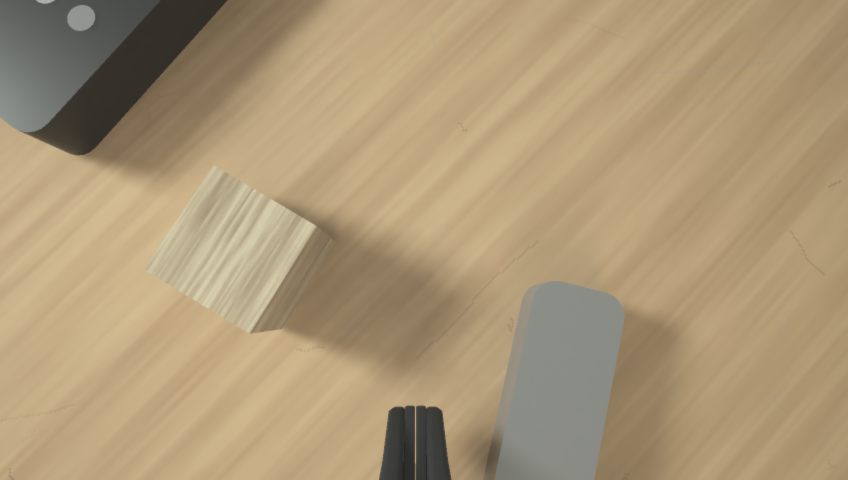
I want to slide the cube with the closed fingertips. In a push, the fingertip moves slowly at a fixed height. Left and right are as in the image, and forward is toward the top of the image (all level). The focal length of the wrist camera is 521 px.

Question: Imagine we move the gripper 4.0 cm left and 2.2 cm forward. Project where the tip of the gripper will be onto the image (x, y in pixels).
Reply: [252, 321]

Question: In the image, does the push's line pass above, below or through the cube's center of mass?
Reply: Below it

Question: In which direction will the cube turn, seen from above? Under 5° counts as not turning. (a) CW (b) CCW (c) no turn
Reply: a
